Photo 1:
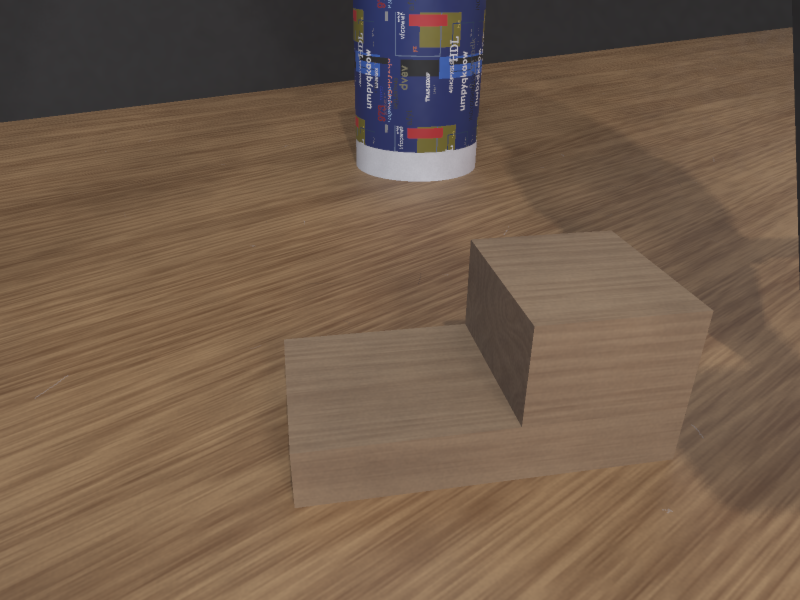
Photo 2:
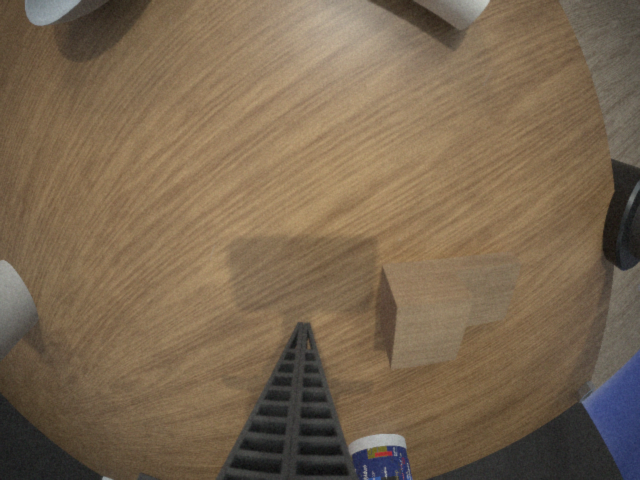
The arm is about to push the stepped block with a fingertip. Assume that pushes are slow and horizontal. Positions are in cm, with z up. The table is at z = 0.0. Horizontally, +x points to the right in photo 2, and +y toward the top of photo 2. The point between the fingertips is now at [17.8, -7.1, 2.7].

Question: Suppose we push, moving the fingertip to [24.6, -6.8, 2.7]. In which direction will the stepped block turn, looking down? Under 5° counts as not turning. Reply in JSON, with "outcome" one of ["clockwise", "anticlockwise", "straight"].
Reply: {"outcome": "straight"}

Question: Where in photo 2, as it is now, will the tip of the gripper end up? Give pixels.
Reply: [431, 319]

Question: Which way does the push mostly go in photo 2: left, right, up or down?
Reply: right

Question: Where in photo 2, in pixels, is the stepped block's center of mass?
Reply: [440, 305]

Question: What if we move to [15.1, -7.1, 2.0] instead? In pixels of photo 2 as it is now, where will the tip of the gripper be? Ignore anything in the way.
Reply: [254, 316]

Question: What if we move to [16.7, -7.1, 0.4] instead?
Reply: [288, 298]
